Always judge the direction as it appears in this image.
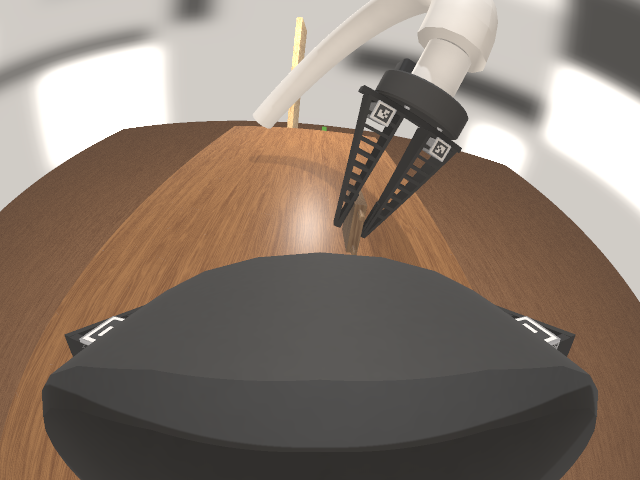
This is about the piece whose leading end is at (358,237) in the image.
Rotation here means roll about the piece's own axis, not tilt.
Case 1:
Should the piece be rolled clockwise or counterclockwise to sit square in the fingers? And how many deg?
Clockwise, 19°
